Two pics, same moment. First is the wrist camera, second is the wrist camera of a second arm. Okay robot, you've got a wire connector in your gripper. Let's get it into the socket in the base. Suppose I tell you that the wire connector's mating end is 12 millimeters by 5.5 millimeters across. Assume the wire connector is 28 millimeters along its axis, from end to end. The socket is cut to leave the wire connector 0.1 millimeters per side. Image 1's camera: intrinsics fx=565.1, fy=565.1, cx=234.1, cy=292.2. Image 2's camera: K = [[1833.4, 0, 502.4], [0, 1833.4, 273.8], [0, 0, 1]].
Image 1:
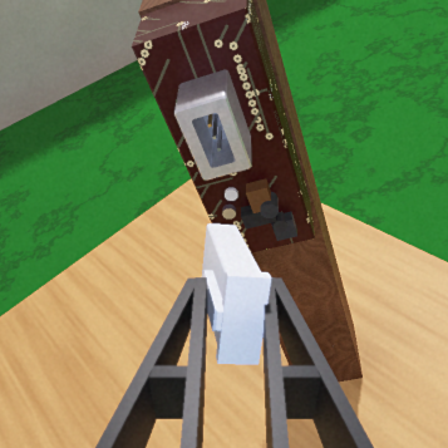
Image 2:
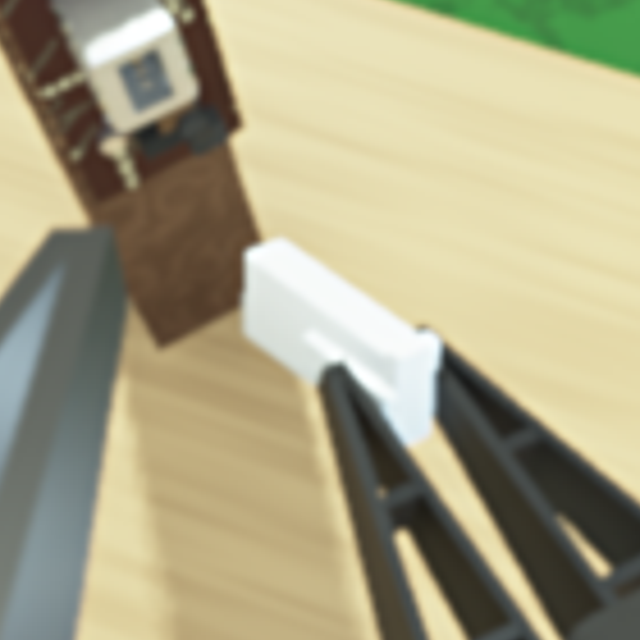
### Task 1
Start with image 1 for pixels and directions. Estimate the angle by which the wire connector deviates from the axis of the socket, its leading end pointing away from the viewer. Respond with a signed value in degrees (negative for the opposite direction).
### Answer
23
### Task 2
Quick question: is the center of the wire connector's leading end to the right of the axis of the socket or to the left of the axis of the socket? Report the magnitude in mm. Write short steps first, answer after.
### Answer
Leading end at x=218, y=255, socket at x=214, y=141
Gap along the axis ≈ 29.5 mm
Pushed straight in, it lands at x=223, y=165
Its miss has a component of 10.8 px to the right
Scale that way ≈ 4.63 px/mm
Offset = 10.8 / 4.63 = 2.3 mm
So: 2.3 mm right
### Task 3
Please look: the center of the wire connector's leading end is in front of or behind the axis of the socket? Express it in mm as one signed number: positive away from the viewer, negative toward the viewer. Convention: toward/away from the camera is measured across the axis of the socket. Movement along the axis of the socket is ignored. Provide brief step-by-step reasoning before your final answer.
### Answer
Image 1: leading end at x=218, y=255, socket at x=214, y=141
Image 2: leading end at x=262, y=286, socket at x=146, y=81
Let g be the gap along the axis, d the offset away from image 1's camera, and s the offset to the right in image 1
s ≈ 2.3 mm
In image 1 it looks 20.1 mm out along the axis: 0.52 g + 0.86 d - 0.02 s = 20.1
In image 2 it looks 28.2 mm out along the axis: 0.85 g + 0.47 d + 0.25 s = 28.2
Solving: g = 29.4 mm, d = 5.7 mm
So: 5.7
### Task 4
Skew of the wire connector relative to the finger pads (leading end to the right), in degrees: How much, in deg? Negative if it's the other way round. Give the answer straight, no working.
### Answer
-9
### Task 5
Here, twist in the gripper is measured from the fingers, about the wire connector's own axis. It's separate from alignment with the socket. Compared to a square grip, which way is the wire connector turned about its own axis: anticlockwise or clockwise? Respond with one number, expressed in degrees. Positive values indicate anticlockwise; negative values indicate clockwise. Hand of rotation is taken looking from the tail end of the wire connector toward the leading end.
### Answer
-7
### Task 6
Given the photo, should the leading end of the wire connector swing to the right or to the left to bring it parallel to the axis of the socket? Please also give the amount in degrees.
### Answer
8° right
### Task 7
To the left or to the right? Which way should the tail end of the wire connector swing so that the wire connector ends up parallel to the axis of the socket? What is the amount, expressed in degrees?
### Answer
8° left
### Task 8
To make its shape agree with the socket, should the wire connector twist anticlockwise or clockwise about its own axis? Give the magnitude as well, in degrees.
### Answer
26° anticlockwise
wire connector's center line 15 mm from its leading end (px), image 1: x=230, y=286
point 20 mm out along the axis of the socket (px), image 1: x=209, y=198
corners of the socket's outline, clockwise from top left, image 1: x=190, y=120, x=217, y=112, x=236, y=161, x=211, y=168
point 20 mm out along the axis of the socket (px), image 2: x=219, y=204
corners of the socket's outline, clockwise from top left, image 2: x=114, y=66, x=157, y=45, x=176, y=95, x=135, y=116
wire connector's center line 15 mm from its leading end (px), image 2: x=341, y=344
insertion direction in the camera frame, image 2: [-0.51, -0.78, 0.37]
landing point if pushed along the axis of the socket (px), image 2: x=155, y=106
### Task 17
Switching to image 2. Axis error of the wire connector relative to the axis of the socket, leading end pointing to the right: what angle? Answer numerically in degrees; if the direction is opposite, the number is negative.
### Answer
-18
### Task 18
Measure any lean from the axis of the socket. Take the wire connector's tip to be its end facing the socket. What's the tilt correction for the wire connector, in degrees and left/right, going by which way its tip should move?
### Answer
18° right
